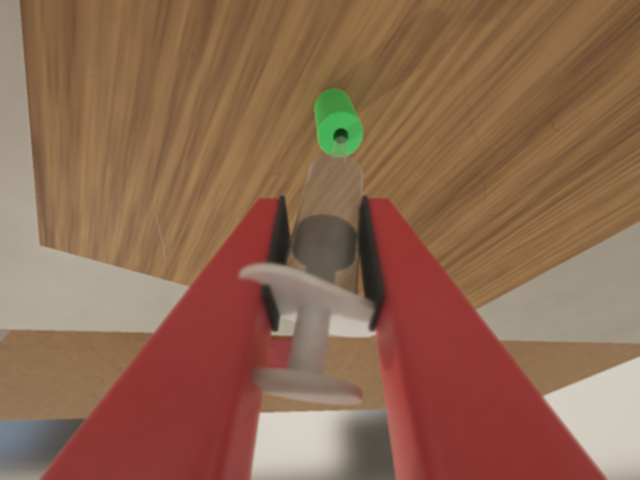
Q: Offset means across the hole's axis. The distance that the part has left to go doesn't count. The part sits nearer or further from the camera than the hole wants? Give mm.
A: Further, 1.5 mm.
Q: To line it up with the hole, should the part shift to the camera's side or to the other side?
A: the camera's side
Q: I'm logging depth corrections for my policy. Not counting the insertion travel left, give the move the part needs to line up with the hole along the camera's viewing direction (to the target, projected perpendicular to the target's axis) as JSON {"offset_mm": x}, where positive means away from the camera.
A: {"offset_mm": -1.5}
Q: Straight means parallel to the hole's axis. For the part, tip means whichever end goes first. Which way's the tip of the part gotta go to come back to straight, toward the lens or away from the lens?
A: Away
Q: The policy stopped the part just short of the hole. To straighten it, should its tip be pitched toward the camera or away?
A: Its tip should be pitched away from the camera.
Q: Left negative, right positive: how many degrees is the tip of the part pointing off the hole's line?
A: 13.1°
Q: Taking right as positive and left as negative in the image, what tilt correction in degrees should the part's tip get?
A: -13.1°
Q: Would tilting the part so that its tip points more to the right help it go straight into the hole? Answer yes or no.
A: no
